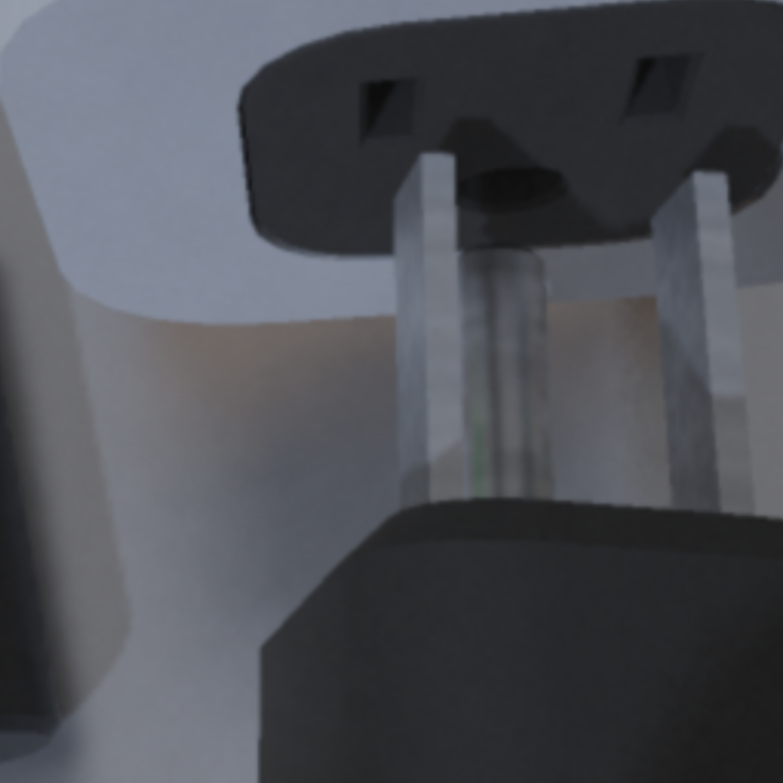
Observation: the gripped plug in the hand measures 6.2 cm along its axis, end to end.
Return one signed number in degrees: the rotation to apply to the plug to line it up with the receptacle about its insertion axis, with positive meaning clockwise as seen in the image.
-10.7

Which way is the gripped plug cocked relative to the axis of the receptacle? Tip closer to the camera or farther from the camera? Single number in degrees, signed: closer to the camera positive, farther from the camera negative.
0.8

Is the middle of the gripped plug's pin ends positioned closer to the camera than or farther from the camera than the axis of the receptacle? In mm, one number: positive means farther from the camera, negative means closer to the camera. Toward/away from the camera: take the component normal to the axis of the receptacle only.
1.3

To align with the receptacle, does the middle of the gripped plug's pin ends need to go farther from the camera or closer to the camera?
Closer
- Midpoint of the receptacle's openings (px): [517, 145]
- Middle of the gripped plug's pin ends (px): [526, 216]
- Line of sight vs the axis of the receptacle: 66.7°
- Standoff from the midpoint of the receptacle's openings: 3.4 mm
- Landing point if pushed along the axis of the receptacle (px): [517, 156]
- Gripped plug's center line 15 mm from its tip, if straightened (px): [570, 509]
